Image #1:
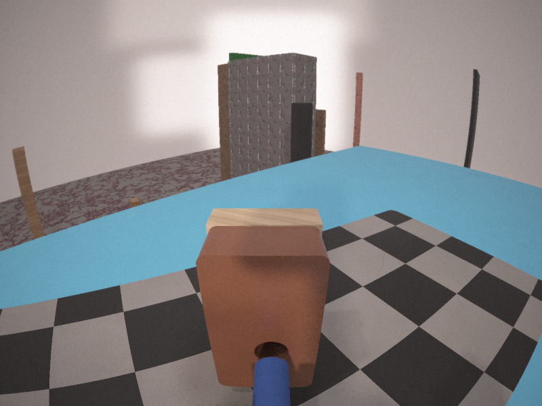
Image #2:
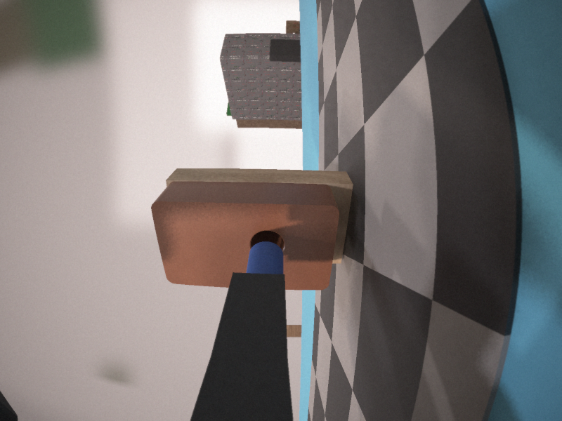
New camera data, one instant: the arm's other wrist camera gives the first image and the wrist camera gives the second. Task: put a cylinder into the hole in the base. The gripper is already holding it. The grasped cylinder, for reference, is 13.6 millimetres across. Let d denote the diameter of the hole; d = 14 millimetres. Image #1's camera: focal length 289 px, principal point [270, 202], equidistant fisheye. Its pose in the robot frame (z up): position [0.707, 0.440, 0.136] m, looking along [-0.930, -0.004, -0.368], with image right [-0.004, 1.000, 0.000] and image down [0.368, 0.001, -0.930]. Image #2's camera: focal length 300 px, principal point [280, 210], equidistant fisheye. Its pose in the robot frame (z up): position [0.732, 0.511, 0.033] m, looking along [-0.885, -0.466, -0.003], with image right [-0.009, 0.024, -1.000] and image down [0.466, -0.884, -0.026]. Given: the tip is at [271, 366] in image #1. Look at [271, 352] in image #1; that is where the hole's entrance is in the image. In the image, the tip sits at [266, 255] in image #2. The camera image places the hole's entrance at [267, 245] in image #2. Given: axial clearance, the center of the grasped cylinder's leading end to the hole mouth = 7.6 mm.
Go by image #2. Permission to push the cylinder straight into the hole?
Yes. It's lined up and straight, so guide it straight in.
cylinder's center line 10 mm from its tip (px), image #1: [271, 387]
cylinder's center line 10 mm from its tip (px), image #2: [264, 271]
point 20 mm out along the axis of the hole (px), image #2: [264, 276]
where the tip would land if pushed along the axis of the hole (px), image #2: [267, 244]
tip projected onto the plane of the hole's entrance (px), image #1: [271, 352]
